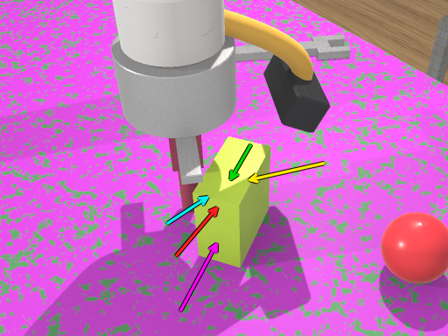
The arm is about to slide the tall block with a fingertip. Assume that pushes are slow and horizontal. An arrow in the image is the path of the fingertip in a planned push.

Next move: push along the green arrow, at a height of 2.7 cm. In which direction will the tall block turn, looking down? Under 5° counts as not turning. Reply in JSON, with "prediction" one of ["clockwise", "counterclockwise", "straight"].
{"prediction": "counterclockwise"}

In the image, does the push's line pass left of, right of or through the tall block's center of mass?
Left of it

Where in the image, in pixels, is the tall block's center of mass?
(234, 201)

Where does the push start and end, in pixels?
From (250, 145) to (231, 178)
